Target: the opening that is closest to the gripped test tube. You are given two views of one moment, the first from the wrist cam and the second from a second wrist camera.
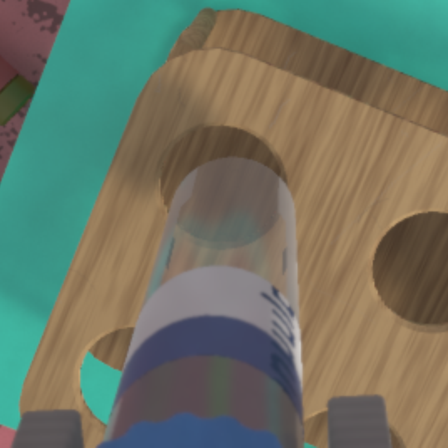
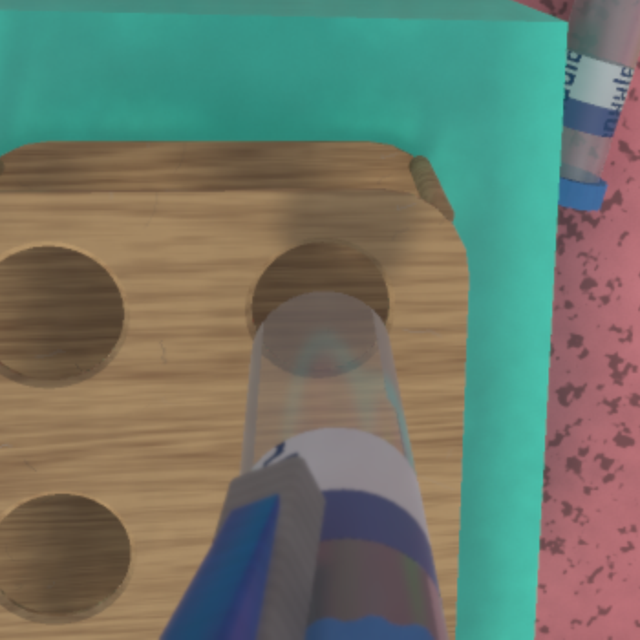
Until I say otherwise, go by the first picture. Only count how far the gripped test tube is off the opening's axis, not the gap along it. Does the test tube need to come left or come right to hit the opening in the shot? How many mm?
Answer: Left, 3.9 mm

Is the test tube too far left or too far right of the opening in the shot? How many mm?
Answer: Right, 3.9 mm

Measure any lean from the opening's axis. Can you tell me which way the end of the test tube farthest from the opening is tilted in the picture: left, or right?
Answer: Right
